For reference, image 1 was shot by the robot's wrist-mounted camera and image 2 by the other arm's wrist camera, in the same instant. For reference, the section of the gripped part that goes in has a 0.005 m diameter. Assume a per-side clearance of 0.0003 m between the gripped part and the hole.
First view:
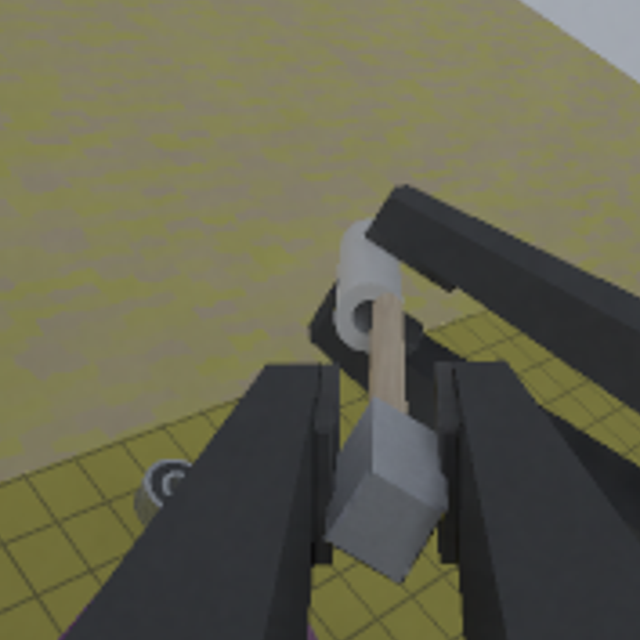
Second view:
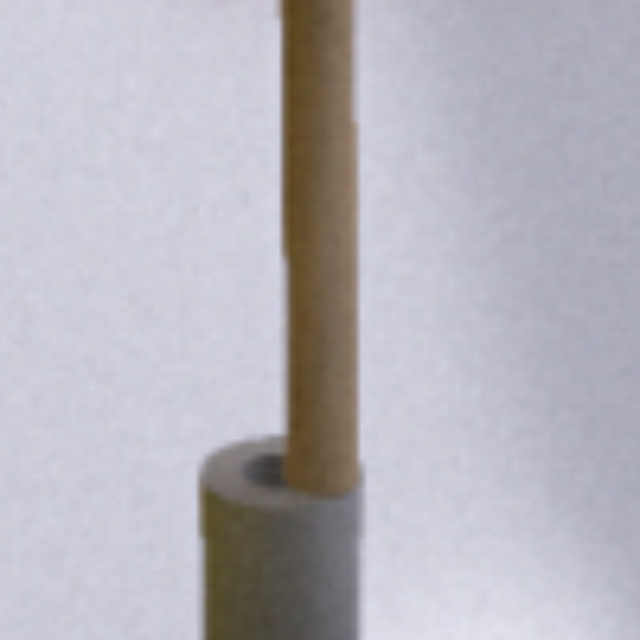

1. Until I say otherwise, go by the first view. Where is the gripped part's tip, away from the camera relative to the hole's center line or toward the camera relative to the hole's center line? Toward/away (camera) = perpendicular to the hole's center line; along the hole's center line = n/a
Toward
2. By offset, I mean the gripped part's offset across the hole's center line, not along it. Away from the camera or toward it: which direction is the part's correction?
Away from the camera.
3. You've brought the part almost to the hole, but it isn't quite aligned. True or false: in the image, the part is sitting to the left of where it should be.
False
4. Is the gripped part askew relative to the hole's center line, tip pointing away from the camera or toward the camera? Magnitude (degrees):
0.2° toward
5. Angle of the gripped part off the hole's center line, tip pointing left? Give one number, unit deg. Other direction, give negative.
-1.1
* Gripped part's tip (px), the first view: (387, 308)
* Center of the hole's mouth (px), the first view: (369, 317)
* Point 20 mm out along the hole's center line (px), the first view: (369, 366)
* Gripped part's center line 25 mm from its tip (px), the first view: (387, 371)
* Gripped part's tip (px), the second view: (322, 479)
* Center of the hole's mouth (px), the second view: (281, 470)
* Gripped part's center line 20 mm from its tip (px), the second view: (319, 194)
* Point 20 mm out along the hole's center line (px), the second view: (281, 190)
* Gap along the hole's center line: 0.2 mm
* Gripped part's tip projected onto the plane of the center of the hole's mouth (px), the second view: (322, 482)
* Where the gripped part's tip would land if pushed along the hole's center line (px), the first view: (387, 308)
